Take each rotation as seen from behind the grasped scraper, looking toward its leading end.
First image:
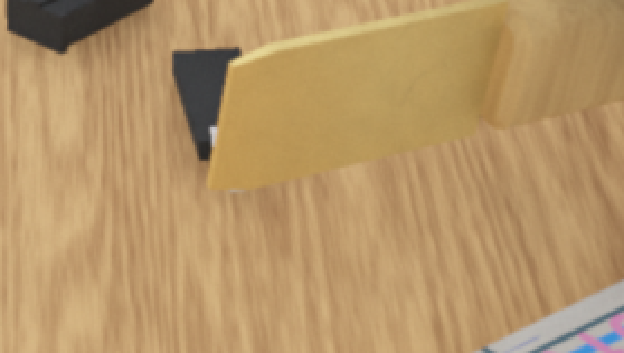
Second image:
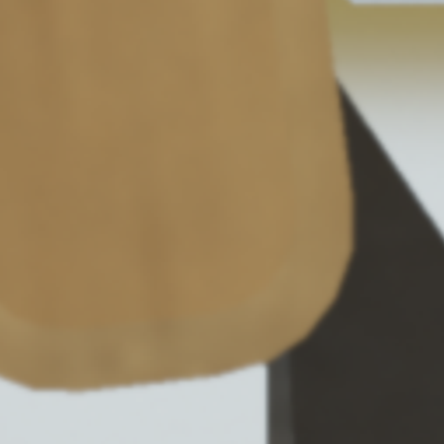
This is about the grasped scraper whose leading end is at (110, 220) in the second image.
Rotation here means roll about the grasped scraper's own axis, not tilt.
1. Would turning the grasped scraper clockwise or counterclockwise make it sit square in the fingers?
Clockwise

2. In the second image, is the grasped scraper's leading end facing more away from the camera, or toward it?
Away
